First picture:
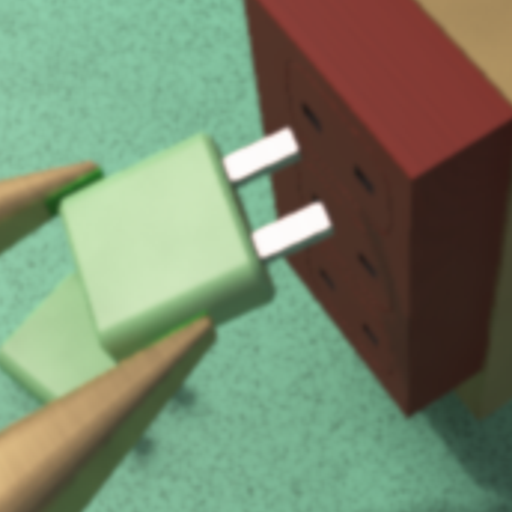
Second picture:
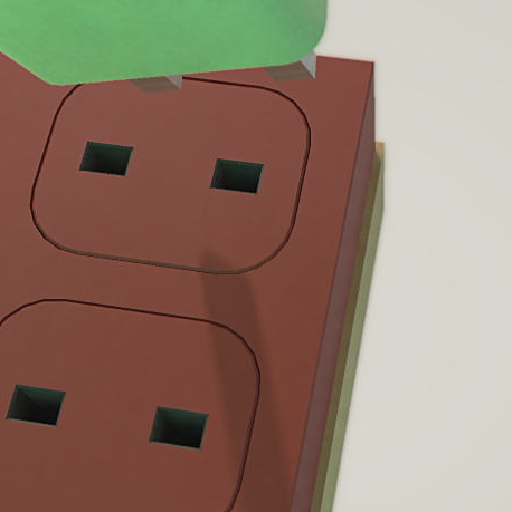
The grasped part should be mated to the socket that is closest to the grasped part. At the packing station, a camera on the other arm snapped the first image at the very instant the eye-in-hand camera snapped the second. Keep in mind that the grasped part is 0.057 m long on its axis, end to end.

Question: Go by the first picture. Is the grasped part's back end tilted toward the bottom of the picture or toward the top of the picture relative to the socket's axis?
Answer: Up
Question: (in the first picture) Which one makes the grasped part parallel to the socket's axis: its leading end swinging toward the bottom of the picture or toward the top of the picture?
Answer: Up
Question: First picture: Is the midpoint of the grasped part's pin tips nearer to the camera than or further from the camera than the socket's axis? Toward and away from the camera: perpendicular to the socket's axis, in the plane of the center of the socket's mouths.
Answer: Nearer
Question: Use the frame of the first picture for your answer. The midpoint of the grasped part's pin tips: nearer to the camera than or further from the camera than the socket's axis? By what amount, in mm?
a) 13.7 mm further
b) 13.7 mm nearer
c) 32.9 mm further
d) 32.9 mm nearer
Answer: b
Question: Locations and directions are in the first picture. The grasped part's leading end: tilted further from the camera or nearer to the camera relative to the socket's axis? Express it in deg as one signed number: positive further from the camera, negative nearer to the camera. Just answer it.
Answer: -18
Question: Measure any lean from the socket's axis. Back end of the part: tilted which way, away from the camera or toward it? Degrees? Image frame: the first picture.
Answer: Away from the camera, 18°
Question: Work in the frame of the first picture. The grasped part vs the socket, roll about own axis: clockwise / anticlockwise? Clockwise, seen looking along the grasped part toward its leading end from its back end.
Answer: Anticlockwise
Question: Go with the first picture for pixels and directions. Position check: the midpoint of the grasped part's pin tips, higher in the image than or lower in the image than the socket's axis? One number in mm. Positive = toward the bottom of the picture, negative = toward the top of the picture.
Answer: 3.2
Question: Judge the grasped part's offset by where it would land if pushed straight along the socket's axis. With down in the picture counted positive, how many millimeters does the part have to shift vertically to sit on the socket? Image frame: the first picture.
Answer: -3.2 mm
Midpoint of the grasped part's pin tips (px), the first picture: (312, 179)
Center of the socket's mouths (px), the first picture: (337, 148)
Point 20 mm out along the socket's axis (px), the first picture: (266, 190)
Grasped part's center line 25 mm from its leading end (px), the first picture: (212, 226)
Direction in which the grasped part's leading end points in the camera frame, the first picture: [0.91, -0.42, -0.04]
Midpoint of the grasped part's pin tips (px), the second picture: (229, 75)
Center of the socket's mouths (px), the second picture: (171, 167)
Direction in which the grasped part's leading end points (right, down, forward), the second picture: [0.31, 0.17, 0.94]
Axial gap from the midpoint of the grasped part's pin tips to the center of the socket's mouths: 12.7 mm
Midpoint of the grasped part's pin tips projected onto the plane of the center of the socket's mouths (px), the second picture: (240, 120)
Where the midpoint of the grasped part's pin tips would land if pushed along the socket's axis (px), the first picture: (358, 151)
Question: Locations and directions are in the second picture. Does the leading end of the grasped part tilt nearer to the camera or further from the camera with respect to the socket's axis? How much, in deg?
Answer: Further, 5°
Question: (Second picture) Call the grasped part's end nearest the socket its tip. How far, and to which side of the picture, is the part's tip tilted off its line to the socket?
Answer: 18° to the right
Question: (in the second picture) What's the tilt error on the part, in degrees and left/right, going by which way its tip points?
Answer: 18° right
